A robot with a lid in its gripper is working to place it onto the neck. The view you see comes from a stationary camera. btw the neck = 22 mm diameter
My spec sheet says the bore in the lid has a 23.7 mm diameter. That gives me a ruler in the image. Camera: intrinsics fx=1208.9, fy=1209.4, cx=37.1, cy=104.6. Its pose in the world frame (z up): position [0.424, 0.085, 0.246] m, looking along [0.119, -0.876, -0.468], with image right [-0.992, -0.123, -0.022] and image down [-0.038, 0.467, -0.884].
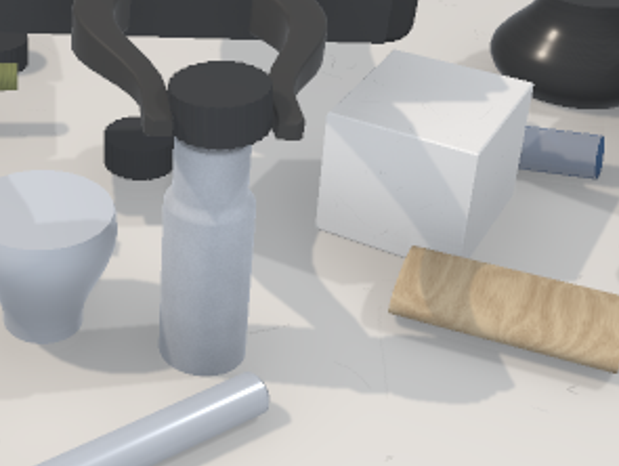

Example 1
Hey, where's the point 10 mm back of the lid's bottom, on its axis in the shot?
(220, 92)

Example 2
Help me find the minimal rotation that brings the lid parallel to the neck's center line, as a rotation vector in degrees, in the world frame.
[0, -3, 0]

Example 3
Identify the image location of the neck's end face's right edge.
(250, 138)

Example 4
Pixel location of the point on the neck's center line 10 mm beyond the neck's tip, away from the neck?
(214, 104)

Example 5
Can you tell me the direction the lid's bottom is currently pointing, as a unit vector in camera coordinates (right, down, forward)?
[0.08, 0.88, 0.47]

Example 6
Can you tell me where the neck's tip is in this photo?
(213, 135)

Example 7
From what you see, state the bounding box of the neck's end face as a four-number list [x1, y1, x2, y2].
[176, 118, 250, 154]

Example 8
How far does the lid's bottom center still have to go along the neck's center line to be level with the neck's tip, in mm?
4.5 mm

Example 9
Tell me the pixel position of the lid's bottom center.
(220, 124)

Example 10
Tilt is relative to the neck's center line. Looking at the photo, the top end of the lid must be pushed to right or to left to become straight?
right

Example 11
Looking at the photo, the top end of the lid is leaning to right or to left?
left

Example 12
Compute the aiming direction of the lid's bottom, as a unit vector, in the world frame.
[-0.06, -0.01, -1.00]

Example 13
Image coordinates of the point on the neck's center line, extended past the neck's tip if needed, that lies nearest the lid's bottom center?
(213, 121)

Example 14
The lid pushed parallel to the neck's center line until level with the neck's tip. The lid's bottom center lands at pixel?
(219, 138)

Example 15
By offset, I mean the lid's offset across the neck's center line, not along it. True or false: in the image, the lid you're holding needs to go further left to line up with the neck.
True

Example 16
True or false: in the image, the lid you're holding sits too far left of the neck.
False

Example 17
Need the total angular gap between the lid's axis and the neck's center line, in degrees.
3°
